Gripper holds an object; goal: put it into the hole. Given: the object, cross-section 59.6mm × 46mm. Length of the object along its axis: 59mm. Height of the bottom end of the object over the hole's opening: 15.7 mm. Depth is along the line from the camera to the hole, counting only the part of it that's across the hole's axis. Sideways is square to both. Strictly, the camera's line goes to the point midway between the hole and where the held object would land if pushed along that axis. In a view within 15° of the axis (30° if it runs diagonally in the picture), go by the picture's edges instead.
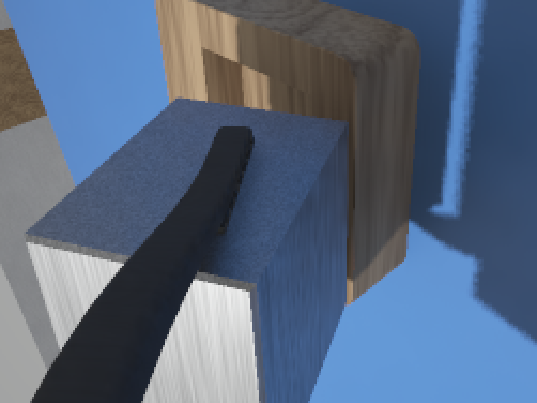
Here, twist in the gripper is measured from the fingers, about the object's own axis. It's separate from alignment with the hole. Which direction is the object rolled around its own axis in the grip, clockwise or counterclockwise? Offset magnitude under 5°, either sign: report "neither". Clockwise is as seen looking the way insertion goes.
neither
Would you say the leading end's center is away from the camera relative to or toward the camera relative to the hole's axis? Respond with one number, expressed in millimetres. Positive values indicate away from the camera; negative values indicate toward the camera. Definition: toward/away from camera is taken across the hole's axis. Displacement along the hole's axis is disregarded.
-19
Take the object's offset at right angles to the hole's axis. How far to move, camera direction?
19 mm away from the camera.
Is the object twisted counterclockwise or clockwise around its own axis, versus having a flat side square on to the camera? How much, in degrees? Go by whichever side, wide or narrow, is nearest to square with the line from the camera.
Counterclockwise, 29°
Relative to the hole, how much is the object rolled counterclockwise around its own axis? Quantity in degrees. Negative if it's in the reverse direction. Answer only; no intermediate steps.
0
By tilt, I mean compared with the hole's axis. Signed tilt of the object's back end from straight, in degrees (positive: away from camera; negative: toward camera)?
-21°
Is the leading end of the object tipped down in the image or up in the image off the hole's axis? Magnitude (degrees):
Up, 17°
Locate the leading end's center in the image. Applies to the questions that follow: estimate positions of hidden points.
(267, 203)
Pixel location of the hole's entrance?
(258, 160)
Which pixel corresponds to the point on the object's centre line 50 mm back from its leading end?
(177, 342)
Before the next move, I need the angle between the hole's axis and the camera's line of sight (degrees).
58°
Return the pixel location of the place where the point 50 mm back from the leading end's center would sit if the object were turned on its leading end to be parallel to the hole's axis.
(99, 300)
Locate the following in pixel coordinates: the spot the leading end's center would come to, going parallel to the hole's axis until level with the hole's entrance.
(308, 179)
